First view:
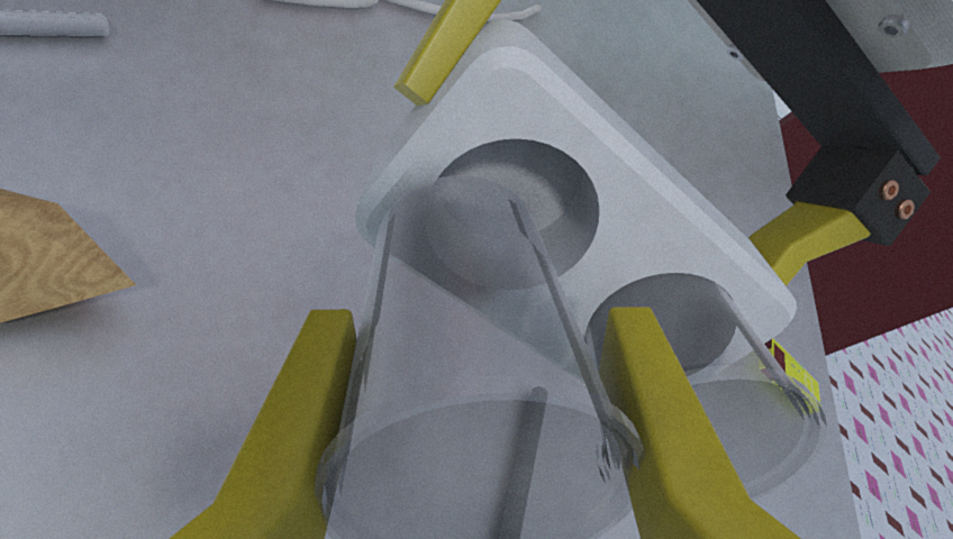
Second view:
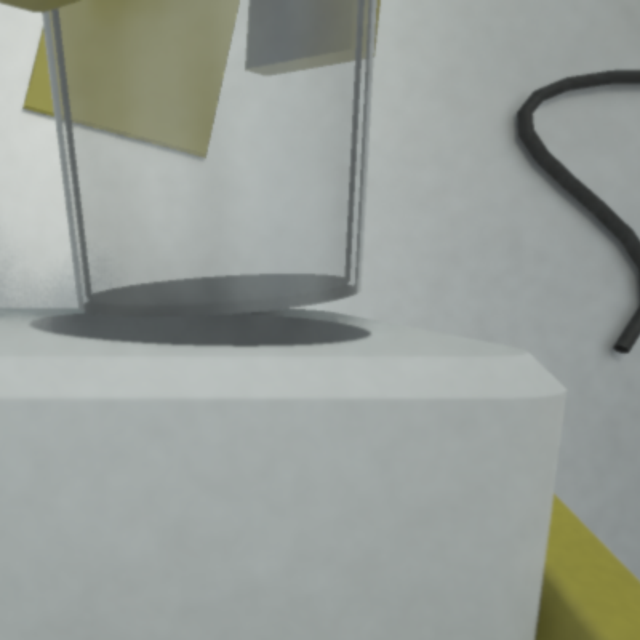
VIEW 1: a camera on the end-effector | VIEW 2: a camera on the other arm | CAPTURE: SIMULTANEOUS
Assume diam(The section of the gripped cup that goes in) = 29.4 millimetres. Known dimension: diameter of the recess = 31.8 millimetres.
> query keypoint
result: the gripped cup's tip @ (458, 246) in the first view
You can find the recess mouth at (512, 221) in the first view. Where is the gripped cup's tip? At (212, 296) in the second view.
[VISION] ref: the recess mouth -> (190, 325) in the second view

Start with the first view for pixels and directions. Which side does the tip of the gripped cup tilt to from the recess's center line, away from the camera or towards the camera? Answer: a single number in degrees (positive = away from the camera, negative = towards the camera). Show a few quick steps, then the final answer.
If it were straight, the gripped cup would be seen about 33° from end-on
It's seen about 36° from end-on
Its tail end leans 36 - 33 = 3° away from the camera, so its tip points towards the camera
Answer: -3

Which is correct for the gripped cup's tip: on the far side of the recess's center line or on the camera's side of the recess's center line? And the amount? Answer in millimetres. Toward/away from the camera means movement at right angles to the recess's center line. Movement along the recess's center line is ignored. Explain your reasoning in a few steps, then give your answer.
The first view: tip at (458, 246), recess at (512, 221)
The second view: tip at (212, 296), recess at (190, 325)
Let g be the gap along the axis, d the offset away from the first view's camera, and s the offset to the right in the first view
s ≈ -10.0 mm
In the first view it looks 3.6 mm out along the axis: 0.51 g + 0.86 d + 0.09 s = 3.6
In the second view it looks 3.2 mm out along the axis: 0.99 g + 0.05 d - 0.09 s = 3.2
Solving: g = 2.1 mm, d = 4.0 mm
Answer: 4.0 mm to the far side

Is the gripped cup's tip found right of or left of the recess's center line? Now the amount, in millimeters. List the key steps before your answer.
Tip at (458, 246), recess at (512, 221)
Gap along the axis ≈ 2.1 mm
Pushed straight in, it lands at (458, 240)
Its miss has a component of 54.1 px left
Scale that way ≈ 5.41 px/mm
Offset = 54.1 / 5.41 = 10.0 mm
Answer: 10.0 mm left

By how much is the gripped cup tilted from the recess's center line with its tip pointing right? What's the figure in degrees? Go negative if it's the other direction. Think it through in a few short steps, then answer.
Tip at (458, 246)
30 mm back along its center line: (471, 371)
If it were straight, that would be at (451, 365)
The difference has a component of 18.8 px right
At about 7.22 px/mm, that's 18.8 / 7.22 = 2.6 mm
Its tail end leans asin(2.6 / 30) = 5° that way, so its tip points left
Answer: -5
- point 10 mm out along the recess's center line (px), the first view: (515, 251)
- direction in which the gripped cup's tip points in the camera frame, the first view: [-0.09, -0.60, 0.79]
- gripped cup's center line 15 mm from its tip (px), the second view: (206, 156)
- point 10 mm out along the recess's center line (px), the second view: (195, 221)
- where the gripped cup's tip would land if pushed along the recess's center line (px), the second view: (211, 316)

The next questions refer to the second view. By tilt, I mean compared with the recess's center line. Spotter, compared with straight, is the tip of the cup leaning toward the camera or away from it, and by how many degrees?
Away from the camera, 3°

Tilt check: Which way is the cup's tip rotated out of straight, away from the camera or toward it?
The tip is rotated 3° away from the camera.
